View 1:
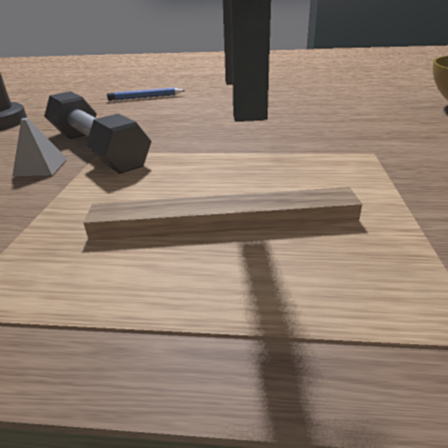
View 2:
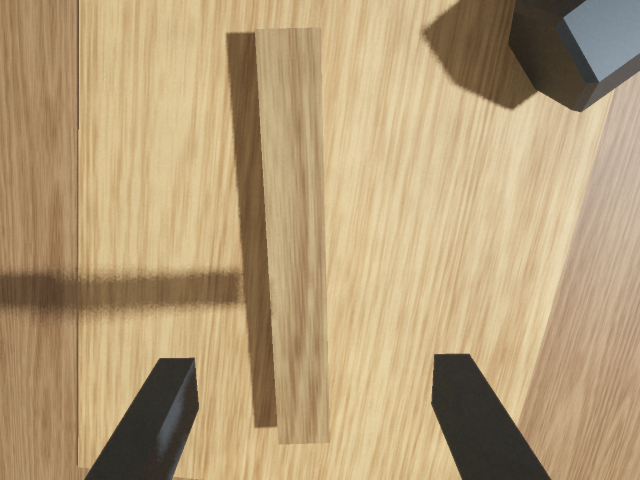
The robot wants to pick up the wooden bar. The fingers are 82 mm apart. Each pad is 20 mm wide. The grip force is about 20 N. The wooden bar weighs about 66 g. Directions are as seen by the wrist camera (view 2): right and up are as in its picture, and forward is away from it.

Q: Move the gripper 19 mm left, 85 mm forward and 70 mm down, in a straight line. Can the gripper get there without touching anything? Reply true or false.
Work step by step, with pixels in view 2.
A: Path of the gripper's tip: (315, 379) to (280, 463)
Height above the table: 98 mm to 34 mm
Nothing is in the way.
Answer: true

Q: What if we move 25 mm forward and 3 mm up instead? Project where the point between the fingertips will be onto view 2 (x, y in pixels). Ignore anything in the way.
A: (315, 355)

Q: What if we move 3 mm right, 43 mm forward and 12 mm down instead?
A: (323, 378)

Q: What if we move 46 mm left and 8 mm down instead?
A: (184, 401)

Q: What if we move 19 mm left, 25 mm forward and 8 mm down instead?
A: (268, 381)
